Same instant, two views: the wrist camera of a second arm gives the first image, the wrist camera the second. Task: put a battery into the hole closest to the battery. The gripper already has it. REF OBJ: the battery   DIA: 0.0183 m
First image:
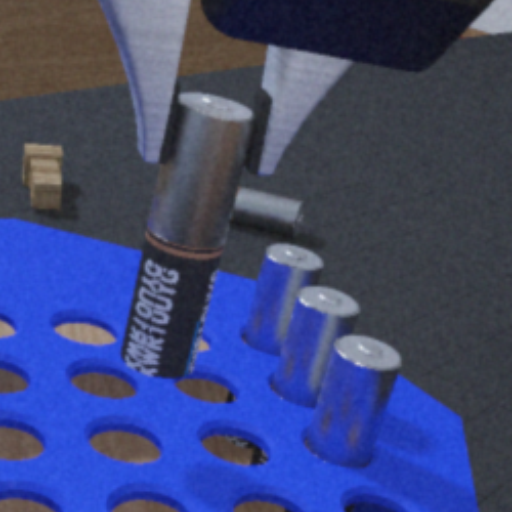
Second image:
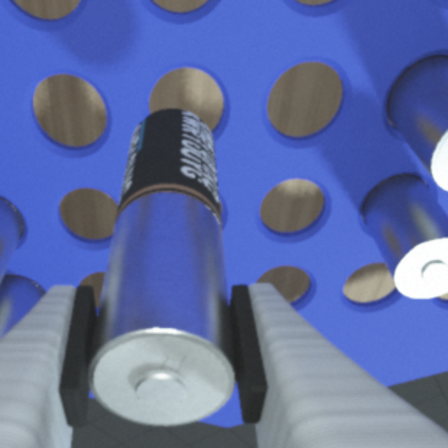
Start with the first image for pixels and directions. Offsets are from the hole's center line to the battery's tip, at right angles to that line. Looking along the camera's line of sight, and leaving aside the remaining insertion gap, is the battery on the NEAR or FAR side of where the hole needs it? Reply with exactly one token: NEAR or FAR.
FAR
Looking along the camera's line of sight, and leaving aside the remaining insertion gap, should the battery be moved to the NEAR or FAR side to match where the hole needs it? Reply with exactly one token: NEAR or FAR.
NEAR
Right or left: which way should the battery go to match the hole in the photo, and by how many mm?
Left, 2.8 mm
